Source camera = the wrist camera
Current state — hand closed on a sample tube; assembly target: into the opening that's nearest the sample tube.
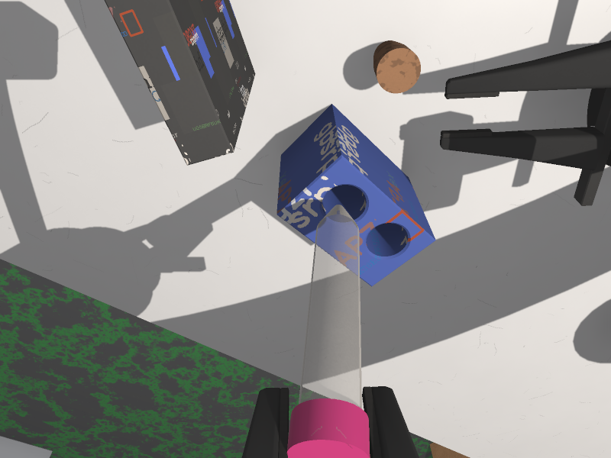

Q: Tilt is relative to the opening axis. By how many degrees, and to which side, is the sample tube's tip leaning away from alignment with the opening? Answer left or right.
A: 6 degrees, right
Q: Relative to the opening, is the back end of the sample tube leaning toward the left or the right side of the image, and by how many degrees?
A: Toward the left side, 6 degrees
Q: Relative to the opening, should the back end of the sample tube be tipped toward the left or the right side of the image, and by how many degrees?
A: Toward the right side, 6 degrees
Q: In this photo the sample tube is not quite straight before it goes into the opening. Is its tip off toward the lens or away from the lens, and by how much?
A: Toward the lens, 3°
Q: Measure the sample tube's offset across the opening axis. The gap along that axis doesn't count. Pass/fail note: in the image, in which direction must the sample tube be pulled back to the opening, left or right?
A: Right
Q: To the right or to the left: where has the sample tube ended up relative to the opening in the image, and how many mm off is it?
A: To the left, 3 mm
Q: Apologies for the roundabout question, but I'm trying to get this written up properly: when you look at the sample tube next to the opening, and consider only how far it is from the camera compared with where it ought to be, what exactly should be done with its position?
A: Move it farther from the camera
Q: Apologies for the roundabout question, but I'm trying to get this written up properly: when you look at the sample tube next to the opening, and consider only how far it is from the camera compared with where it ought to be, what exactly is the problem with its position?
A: It's too close to the camera
